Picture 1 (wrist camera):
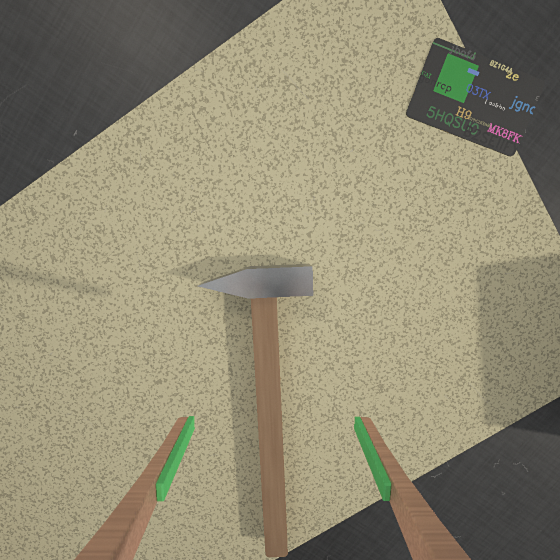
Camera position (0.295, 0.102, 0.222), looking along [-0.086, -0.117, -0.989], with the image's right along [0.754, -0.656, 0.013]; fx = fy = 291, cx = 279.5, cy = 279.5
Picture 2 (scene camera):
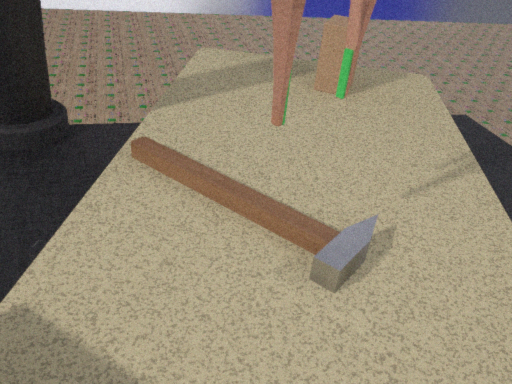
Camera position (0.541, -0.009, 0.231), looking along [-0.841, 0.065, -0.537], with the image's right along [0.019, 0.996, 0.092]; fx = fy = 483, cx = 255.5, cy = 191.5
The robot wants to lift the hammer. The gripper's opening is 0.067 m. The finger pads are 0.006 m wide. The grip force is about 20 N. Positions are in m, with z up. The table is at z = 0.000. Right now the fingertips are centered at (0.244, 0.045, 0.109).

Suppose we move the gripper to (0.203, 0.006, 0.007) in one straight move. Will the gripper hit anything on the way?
No
